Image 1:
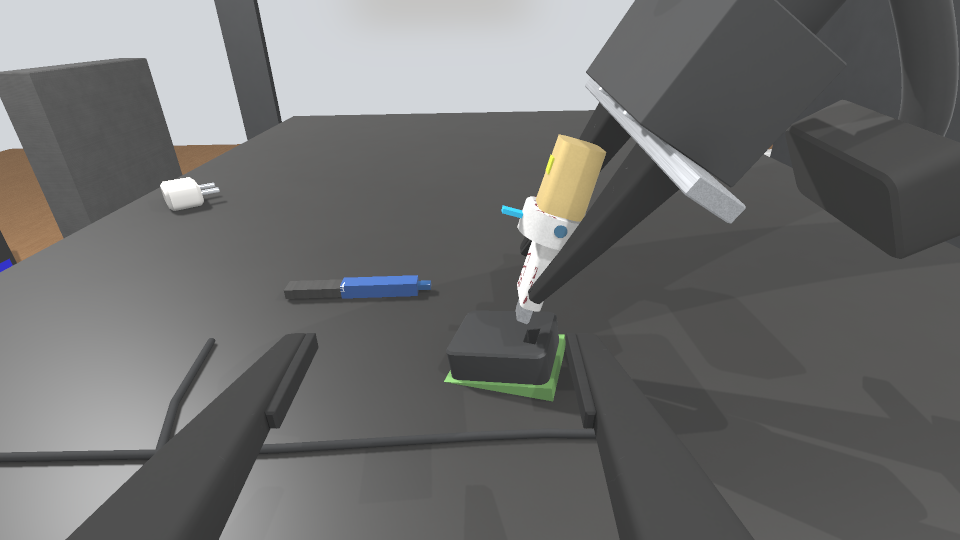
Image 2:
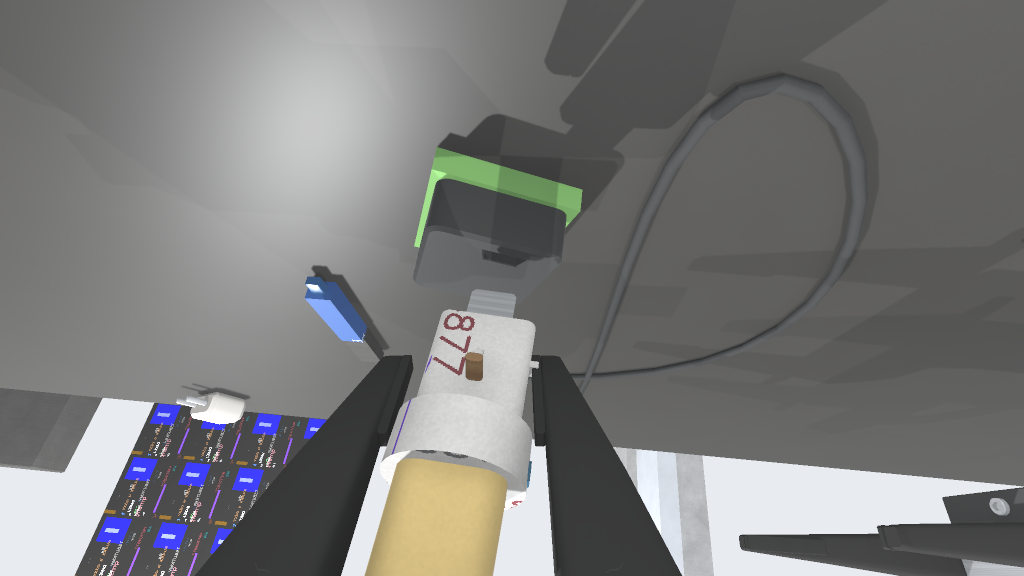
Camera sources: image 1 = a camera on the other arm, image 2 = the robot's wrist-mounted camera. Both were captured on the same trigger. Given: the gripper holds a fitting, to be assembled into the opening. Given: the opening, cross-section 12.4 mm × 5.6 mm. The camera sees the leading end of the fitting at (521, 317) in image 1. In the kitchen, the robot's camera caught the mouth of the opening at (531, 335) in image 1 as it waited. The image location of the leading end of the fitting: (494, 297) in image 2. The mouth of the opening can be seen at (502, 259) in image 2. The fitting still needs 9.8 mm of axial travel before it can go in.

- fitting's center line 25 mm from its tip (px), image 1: (538, 267)
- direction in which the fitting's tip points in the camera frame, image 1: [-0.27, 0.88, 0.39]
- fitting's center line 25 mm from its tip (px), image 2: (477, 373)
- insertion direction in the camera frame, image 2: [0.13, -0.93, 0.35]
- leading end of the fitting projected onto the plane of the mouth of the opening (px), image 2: (499, 264)
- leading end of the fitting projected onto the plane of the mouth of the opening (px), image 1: (523, 335)
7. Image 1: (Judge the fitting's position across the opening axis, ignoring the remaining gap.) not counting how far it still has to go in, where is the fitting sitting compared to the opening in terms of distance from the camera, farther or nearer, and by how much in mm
farther, 1 mm
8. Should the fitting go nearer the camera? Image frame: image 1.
Yes
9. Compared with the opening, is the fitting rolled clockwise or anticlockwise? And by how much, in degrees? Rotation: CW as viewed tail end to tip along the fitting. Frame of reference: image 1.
17 degrees anticlockwise
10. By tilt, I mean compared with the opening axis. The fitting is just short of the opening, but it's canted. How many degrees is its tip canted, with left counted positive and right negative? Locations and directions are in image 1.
+24°
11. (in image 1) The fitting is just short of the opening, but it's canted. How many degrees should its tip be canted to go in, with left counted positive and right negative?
-24°
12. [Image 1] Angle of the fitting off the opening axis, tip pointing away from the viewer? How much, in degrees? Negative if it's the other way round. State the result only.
-1
